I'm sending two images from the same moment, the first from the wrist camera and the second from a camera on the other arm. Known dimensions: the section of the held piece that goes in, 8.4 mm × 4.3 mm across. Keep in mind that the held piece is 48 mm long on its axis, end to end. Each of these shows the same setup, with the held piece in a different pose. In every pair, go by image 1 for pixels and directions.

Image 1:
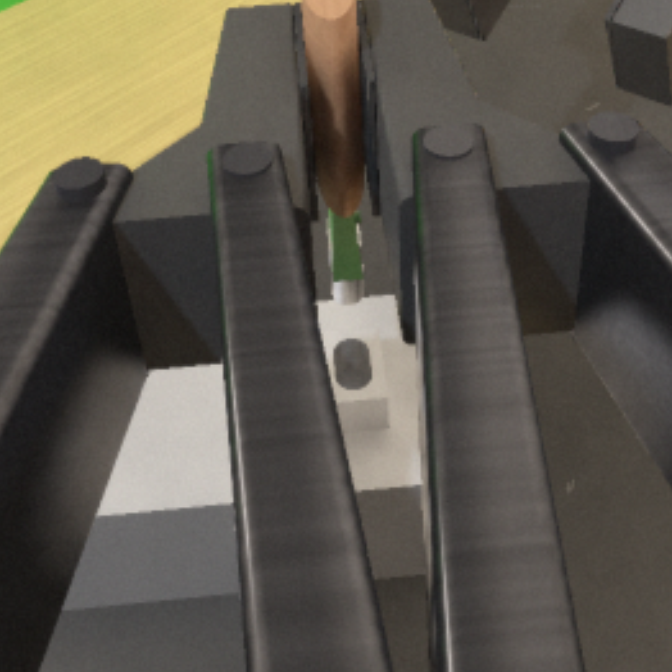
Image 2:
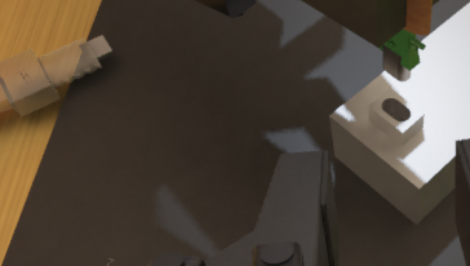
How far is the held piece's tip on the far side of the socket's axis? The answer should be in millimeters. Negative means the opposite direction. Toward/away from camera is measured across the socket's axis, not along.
0

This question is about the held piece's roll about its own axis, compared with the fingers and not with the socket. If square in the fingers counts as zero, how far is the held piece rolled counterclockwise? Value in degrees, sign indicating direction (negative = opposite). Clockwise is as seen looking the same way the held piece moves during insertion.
0
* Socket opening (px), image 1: (352, 363)
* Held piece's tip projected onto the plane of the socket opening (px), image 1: (352, 363)

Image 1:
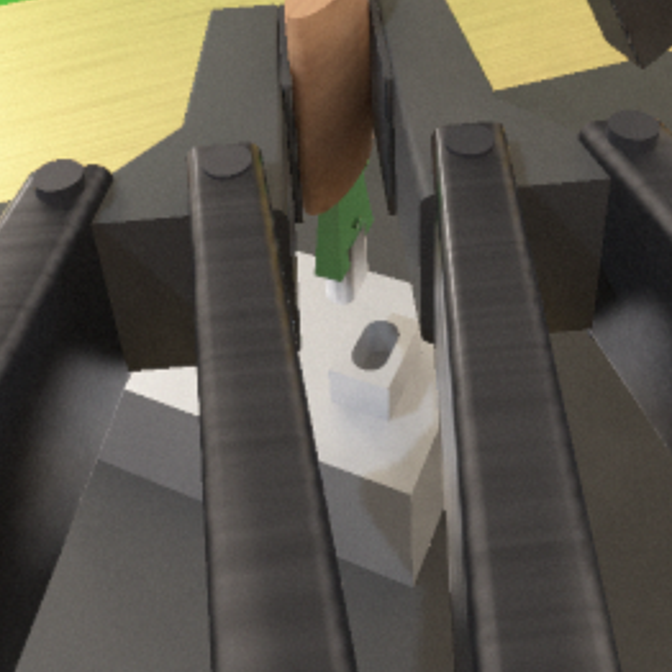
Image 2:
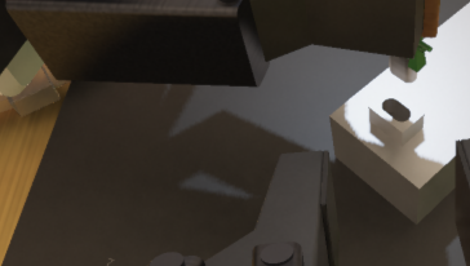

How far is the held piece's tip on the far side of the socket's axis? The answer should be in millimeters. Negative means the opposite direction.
1

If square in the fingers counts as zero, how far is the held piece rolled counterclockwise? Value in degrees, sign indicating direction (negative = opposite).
-26
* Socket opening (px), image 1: (375, 344)
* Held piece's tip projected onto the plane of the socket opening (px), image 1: (351, 342)
